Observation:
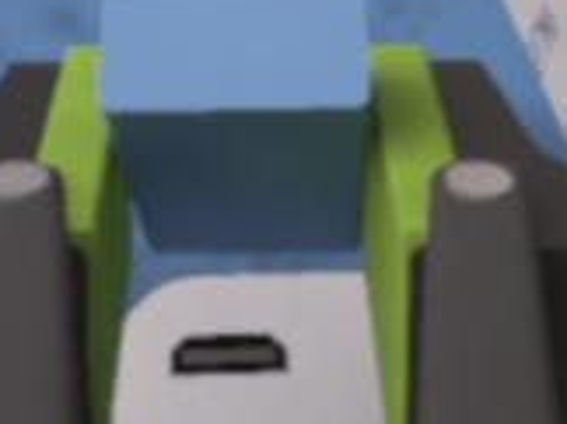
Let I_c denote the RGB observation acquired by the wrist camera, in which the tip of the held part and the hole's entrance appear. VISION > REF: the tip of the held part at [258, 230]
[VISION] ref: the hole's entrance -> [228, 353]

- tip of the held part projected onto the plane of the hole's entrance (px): [247, 343]
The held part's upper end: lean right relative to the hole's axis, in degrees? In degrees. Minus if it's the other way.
-4
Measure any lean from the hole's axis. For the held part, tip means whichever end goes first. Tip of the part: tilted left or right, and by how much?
Right by 4°
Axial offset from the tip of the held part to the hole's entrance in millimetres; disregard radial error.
Unclear from nearly end-on: roughly 27 to 47 mm. A look from the side would help.
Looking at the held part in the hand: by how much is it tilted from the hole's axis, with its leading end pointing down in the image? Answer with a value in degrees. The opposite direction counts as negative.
-1
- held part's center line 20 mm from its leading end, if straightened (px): [266, 157]
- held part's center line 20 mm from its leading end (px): [249, 161]
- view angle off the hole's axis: 14°
